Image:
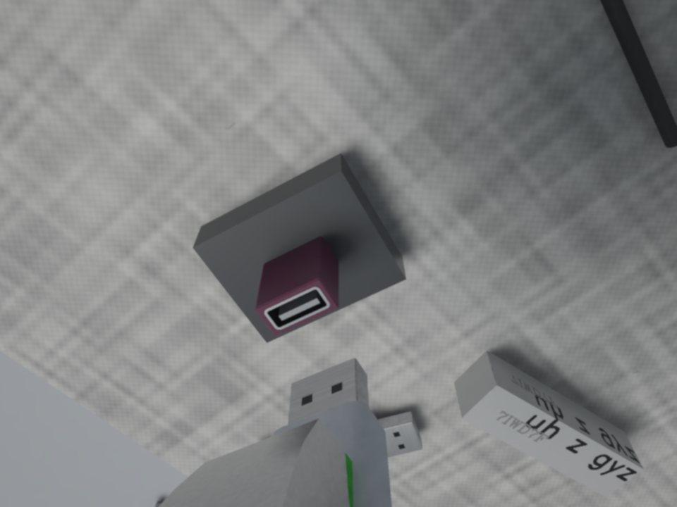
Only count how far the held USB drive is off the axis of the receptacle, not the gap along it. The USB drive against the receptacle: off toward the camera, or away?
toward the camera

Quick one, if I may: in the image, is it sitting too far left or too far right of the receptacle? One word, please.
right

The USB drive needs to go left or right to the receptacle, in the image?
Left
